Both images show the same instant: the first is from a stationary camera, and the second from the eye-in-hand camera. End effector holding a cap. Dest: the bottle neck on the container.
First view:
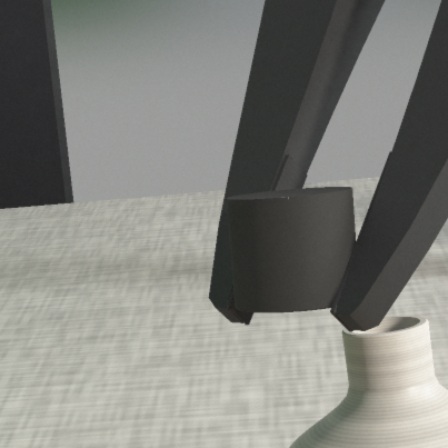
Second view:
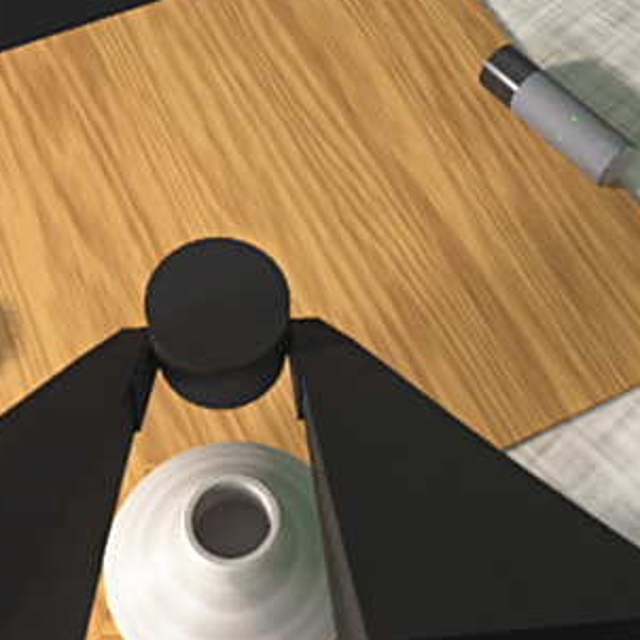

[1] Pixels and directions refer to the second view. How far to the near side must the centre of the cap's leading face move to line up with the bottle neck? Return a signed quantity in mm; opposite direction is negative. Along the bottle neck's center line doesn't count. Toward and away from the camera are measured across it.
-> 30.7
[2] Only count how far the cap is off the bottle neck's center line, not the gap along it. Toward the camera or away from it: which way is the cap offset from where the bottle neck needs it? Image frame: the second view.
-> Away
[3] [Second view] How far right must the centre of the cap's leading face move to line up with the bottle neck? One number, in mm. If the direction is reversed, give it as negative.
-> 0.5
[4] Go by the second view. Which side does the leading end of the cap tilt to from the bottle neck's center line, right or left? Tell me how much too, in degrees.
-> Right, 1°
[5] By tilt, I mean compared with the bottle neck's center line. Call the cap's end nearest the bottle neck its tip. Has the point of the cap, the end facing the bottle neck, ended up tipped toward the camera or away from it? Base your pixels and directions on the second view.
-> Away from it
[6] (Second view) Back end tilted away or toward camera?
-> toward
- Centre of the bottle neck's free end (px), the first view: [384, 324]
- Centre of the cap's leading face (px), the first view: [297, 303]
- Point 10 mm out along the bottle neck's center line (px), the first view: [379, 280]
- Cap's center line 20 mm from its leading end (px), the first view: [290, 206]
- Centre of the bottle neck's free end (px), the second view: [231, 519]
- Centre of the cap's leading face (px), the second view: [222, 349]
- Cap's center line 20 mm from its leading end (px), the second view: [218, 307]
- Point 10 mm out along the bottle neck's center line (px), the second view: [231, 503]
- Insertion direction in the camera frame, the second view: [-0.11, 0.47, 0.88]
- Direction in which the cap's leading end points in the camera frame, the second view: [-0.10, 0.39, 0.91]
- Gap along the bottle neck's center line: 12.2 mm
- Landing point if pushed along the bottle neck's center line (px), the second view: [223, 375]
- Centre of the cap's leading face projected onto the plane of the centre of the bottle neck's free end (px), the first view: [304, 360]
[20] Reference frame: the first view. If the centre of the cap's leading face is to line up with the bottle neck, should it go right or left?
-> Right
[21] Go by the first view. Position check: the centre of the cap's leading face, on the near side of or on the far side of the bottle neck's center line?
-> Near side
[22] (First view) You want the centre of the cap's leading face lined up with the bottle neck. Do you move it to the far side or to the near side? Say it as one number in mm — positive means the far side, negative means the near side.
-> 25.1
